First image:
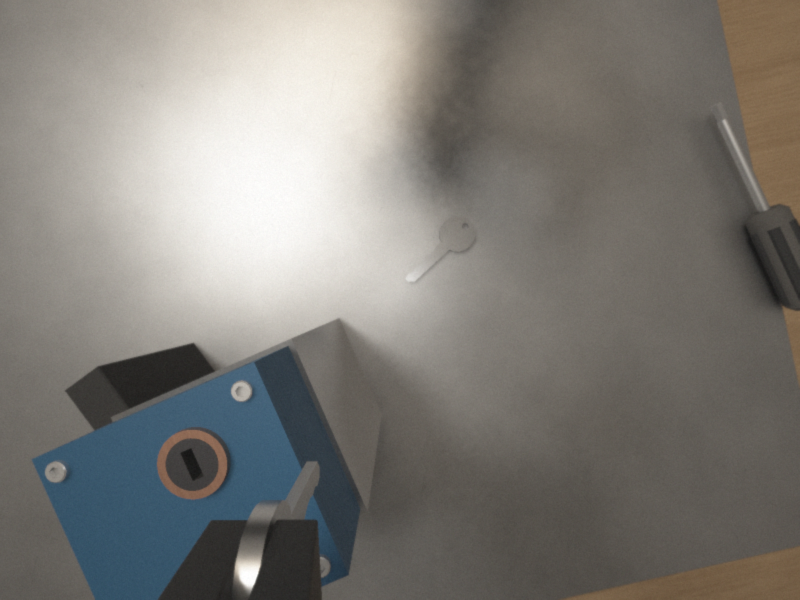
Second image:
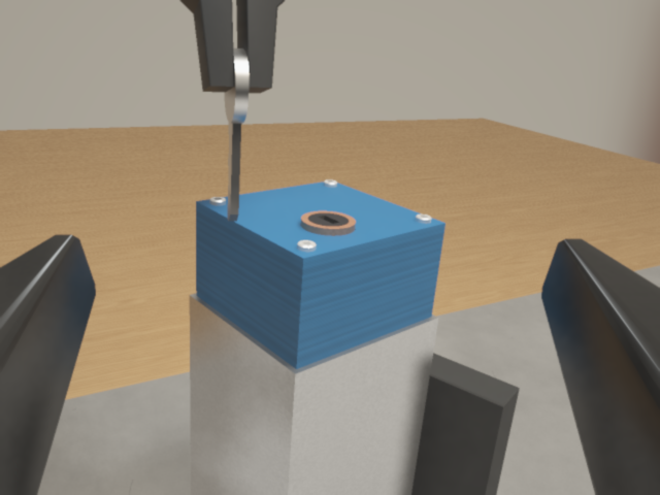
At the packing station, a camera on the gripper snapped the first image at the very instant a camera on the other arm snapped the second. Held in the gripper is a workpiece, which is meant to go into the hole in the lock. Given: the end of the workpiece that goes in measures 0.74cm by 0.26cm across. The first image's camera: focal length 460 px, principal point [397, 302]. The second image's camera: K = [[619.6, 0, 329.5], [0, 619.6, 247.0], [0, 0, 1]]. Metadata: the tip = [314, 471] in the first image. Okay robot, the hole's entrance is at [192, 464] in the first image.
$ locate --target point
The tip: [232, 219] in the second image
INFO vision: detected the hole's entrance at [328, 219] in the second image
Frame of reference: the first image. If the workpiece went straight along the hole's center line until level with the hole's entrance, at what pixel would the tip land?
[314, 471]
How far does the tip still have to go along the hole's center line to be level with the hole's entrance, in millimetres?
0 mm
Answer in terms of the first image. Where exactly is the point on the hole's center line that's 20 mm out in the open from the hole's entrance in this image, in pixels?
[148, 500]
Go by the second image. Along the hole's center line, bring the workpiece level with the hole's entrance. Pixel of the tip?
[232, 220]
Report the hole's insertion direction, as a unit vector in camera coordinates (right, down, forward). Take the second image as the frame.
[-0.07, 0.93, 0.36]
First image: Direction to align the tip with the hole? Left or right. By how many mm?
left, 31 mm
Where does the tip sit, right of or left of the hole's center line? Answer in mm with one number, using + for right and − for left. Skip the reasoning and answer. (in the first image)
31
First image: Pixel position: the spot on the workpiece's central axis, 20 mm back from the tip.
[295, 510]
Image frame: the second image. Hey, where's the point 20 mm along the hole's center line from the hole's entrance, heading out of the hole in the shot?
[333, 158]
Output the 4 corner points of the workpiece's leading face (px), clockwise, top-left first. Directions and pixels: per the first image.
[309, 467], [319, 467], [319, 476], [309, 476]
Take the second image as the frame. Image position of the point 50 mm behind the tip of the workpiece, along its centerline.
[236, 52]
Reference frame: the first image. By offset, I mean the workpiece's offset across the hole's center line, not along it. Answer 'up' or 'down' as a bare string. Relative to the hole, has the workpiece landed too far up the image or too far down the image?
down
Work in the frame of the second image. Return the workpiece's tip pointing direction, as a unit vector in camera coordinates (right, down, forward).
[-0.08, 0.93, 0.35]
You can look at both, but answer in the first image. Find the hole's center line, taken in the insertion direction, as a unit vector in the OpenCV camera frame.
[0.00, -0.02, 1.00]
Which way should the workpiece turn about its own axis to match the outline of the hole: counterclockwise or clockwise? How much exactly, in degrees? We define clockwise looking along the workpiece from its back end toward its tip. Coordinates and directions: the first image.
counterclockwise, 23 deg
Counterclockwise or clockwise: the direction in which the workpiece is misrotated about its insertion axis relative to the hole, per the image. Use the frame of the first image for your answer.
clockwise
